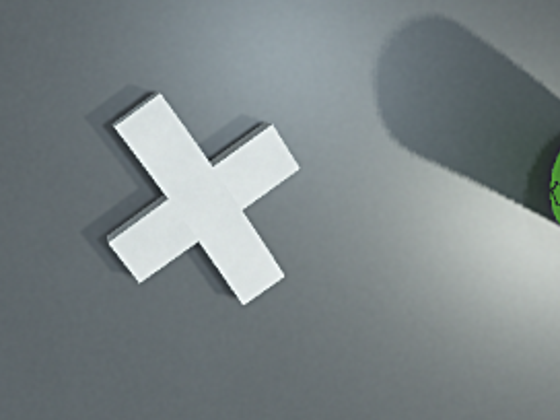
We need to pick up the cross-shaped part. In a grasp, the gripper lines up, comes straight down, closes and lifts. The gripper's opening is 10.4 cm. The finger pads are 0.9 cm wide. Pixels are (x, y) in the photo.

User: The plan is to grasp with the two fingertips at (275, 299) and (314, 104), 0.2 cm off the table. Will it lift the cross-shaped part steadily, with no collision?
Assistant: No
